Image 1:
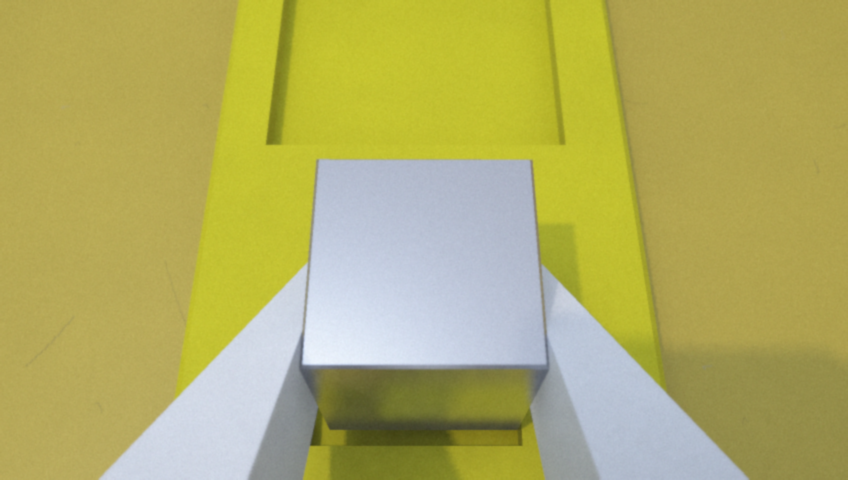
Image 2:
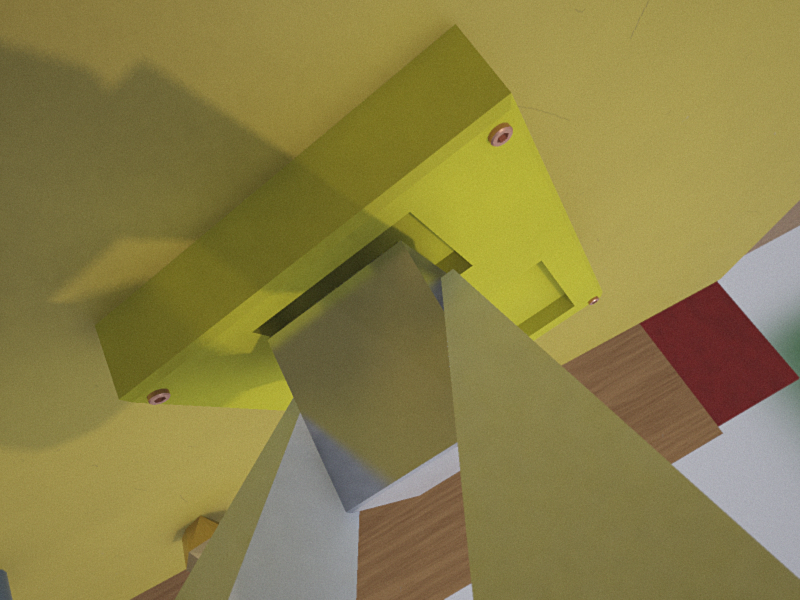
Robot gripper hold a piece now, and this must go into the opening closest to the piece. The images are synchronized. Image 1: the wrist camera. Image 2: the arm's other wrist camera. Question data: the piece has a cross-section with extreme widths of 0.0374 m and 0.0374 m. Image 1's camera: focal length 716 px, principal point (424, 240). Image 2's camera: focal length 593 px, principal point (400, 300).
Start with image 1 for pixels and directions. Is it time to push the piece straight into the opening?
Yes. It's lined up and straight, so push it straight in.
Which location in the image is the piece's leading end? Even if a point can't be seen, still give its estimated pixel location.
(423, 341)
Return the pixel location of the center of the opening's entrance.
(414, 342)
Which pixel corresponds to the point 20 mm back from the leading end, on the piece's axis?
(423, 306)
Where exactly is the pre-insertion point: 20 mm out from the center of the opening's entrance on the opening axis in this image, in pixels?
(413, 307)
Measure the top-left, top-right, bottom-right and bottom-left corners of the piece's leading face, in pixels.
(342, 264), (504, 264), (513, 428), (333, 427)
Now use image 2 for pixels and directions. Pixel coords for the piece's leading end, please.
(369, 306)
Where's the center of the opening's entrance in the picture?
(373, 295)
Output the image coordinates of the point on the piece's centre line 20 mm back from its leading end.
(408, 376)
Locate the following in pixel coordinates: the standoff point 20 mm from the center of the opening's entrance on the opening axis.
(412, 364)
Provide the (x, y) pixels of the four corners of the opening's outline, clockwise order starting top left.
(251, 332), (409, 211), (472, 265), (347, 355)
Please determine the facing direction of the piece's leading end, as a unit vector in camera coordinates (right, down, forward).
[-0.46, -0.80, 0.38]
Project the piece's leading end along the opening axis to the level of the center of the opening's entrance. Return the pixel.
(366, 299)
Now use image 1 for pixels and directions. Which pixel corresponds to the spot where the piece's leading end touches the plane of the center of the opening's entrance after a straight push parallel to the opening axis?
(423, 344)
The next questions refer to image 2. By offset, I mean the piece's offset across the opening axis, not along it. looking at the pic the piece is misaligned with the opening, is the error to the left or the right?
to the left
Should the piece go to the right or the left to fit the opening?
It should go to the right.
